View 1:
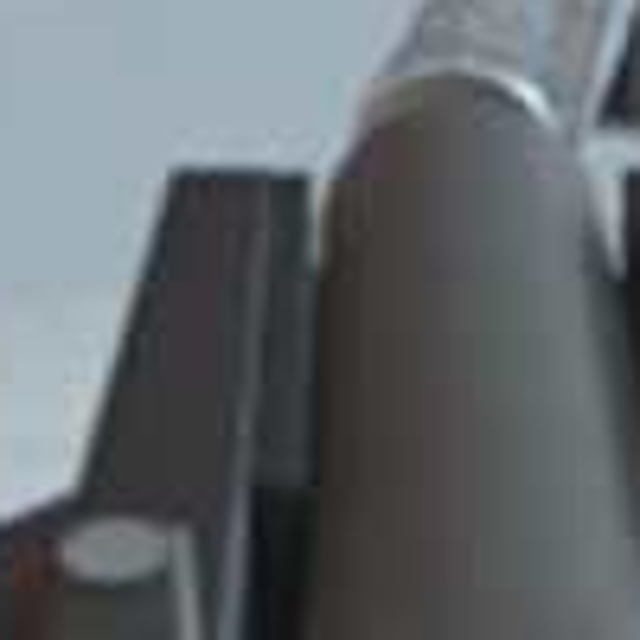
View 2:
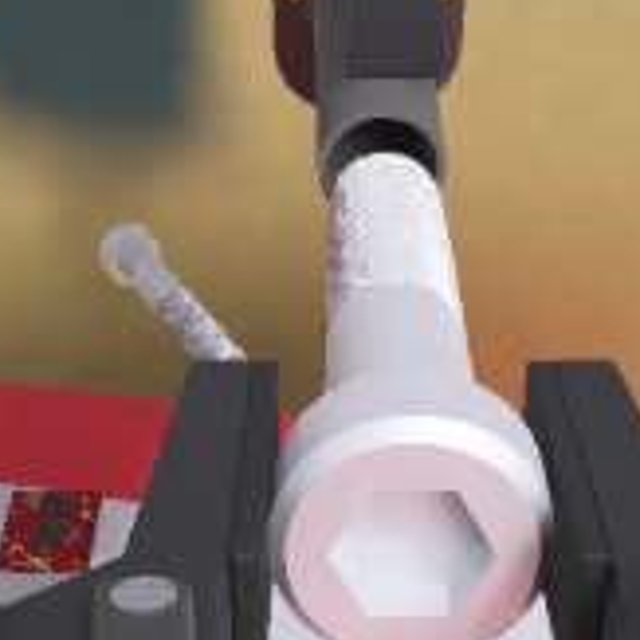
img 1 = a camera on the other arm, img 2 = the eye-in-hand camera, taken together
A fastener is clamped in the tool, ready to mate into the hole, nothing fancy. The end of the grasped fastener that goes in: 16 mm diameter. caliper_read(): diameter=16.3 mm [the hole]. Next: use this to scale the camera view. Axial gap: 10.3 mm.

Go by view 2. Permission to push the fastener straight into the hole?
No. Swing the fastener's back end 13° further from the camera, pivoting on its leading end. Then guide it straight in.
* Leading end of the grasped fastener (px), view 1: x=453, y=169
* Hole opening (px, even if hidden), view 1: x=460, y=232
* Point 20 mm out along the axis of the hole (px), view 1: x=450, y=115
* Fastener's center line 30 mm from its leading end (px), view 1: x=522, y=28
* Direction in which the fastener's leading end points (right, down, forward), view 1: [-0.21, 0.44, -0.87]
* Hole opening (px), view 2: x=381, y=169
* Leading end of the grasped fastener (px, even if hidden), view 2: x=384, y=206
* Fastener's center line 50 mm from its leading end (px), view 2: x=396, y=352
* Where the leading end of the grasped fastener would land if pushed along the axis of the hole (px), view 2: x=381, y=169
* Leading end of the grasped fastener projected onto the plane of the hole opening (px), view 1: x=458, y=233
